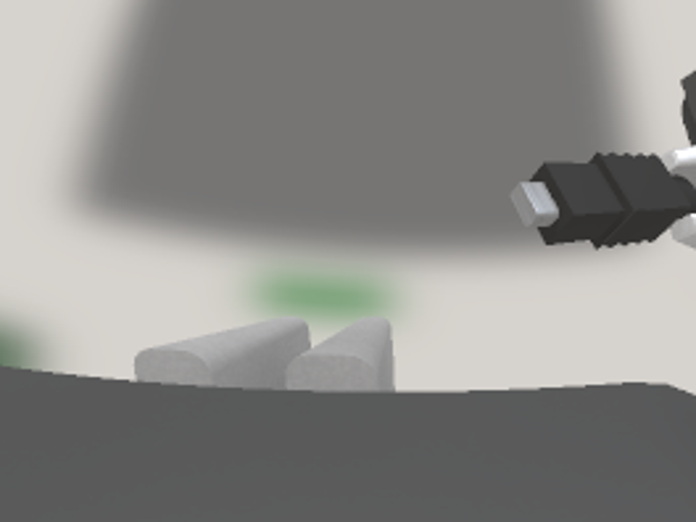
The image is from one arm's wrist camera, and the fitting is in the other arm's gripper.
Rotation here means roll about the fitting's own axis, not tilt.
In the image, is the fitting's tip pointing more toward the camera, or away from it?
toward
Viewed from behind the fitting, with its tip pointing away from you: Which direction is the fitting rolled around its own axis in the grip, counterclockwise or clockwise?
clockwise
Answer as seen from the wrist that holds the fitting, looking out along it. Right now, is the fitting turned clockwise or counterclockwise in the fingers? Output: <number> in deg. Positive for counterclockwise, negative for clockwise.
-17
